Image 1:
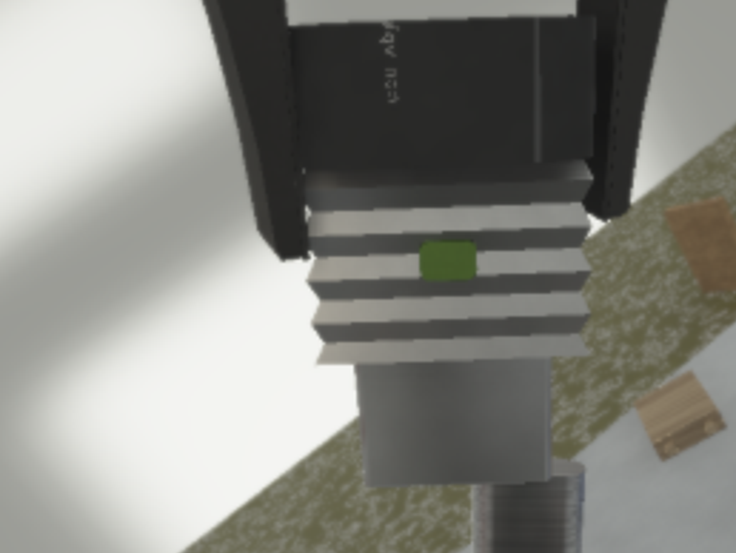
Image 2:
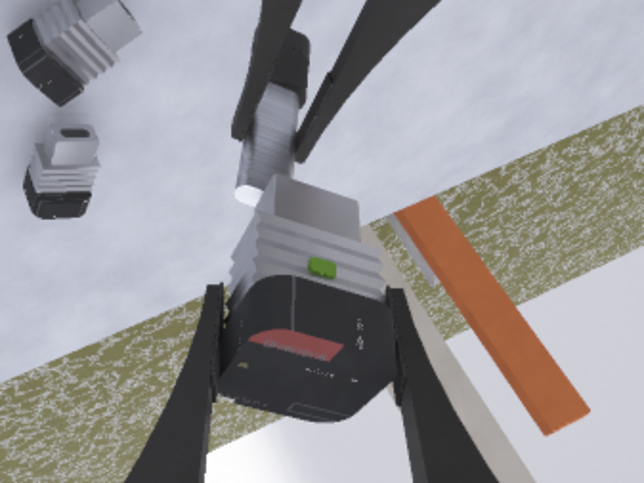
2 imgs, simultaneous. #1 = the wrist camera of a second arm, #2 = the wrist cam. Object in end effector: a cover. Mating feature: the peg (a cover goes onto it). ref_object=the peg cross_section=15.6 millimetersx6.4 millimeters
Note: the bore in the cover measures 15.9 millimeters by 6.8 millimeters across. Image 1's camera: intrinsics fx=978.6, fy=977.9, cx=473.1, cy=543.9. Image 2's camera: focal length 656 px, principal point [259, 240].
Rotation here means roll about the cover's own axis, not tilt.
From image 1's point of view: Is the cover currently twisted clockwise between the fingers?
yes
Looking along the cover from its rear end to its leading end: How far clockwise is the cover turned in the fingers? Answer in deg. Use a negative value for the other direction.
+21.6
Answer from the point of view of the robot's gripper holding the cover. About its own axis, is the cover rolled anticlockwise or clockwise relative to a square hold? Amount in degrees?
clockwise, 21.6°
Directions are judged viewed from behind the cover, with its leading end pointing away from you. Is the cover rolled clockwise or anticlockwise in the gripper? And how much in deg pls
clockwise, 21.6°
